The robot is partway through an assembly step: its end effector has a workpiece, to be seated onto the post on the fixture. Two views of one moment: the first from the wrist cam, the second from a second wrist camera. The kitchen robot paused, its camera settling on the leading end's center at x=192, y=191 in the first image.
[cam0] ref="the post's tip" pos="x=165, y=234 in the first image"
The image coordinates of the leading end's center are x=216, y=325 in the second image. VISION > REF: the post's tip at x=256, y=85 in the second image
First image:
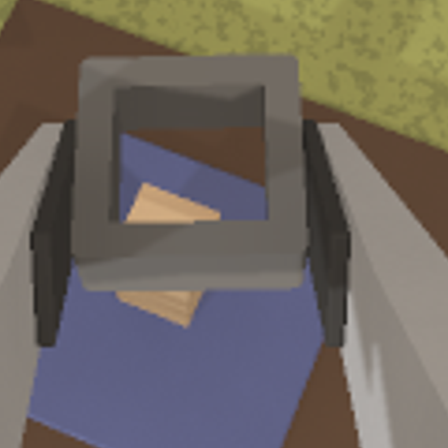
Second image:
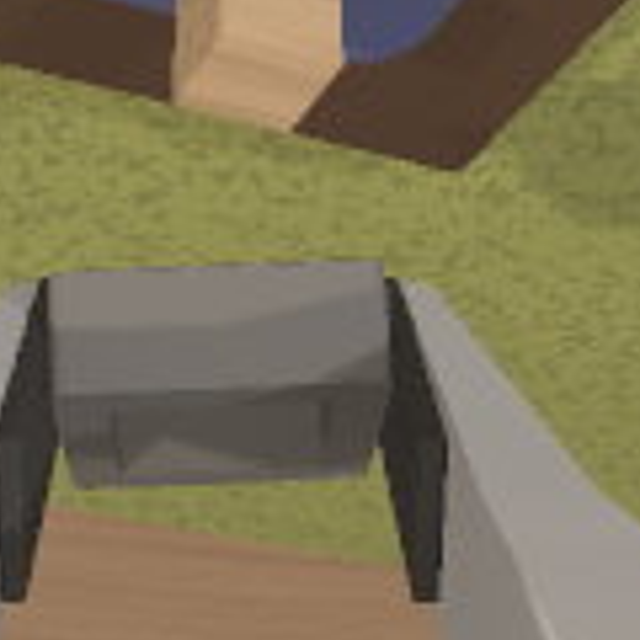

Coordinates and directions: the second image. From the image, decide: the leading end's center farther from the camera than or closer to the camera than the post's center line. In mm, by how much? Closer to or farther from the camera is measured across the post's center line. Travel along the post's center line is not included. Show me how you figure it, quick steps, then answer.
The second image: leading end at x=216, y=325, post at x=256, y=85
The first image: leading end at x=192, y=191, post at x=165, y=234
Let g be the gap along the axis, d the offset away from the second image's camera, and s the offset to the right in the second image
s ≈ -4.4 mm
In the second image it looks 25.3 mm out along the axis: 0.81 g + 0.58 d + 0.01 s = 25.3
In the first image it looks 6.4 mm out along the axis: 0.32 g + 0.95 d + 0.03 s = 6.4
Solving: g = 34.7 mm, d = -4.8 mm
Answer: 4.8 mm closer
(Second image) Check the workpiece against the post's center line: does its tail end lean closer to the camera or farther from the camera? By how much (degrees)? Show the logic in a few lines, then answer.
If it were straight, the workpiece would be seen about 62° from end-on
It's seen about 69° from end-on
Its tail end leans 69 - 62 = 7° farther from the camera, so its leading end points closer to the camera
Answer: 7° farther
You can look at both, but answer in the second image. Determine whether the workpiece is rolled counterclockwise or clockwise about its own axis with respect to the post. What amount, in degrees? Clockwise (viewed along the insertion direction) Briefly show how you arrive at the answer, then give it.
Across its leading end, its midline runs from x=60, y=331 to x=370, y=318
Matched to the post, that would run from x=67, y=309 to x=354, y=339
So it's rolled about 22° counterclockwise
Answer: 22° counterclockwise
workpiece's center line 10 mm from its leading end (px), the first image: x=189, y=160
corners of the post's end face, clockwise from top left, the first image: x=143, y=182, x=221, y=212, x=188, y=287, x=109, y=256
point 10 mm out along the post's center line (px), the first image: x=165, y=216
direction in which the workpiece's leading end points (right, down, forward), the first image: [0.05, 0.54, 0.84]
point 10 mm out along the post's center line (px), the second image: x=256, y=155
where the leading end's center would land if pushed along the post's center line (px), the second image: x=219, y=61
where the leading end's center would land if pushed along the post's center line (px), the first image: x=190, y=259
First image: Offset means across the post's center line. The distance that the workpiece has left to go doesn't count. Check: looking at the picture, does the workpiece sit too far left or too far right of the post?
Too far right
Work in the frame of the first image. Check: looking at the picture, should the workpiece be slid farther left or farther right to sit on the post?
Farther left
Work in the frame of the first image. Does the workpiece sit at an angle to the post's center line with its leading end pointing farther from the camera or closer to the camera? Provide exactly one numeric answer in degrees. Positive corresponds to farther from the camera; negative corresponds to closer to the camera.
-6
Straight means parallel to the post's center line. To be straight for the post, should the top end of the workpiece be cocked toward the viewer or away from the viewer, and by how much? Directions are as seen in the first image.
Toward the viewer, 6°
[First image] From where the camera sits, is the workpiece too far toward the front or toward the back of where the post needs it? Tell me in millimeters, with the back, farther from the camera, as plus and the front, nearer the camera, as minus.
-4.7 mm
